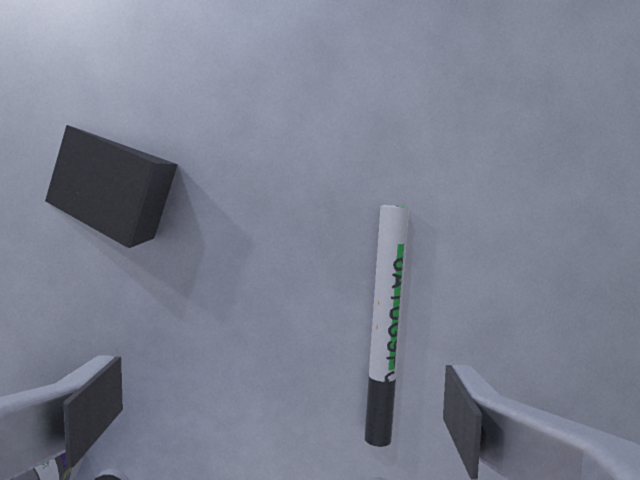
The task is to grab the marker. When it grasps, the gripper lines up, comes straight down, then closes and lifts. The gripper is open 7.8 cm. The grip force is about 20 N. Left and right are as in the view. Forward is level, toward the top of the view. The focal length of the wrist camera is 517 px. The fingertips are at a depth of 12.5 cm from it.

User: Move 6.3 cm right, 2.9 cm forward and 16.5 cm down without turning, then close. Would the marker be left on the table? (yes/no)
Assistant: yes
